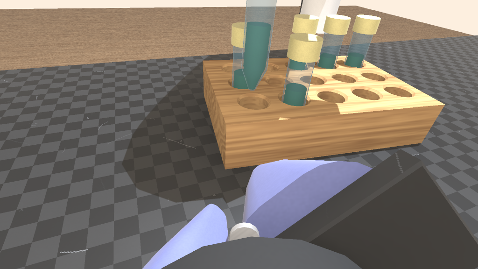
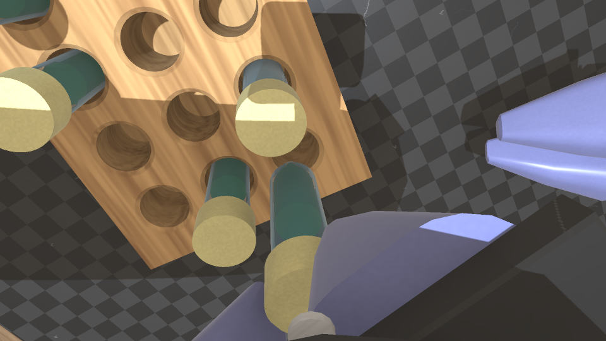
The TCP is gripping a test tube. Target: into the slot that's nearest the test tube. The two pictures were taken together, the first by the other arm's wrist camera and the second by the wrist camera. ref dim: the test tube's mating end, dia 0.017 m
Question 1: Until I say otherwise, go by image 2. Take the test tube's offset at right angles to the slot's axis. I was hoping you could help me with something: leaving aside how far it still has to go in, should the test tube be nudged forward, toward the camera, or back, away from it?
forward
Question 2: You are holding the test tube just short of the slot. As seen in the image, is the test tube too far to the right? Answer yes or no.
No
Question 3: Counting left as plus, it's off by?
3 mm
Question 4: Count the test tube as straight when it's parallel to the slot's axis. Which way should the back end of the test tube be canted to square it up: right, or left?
It should be canted right.
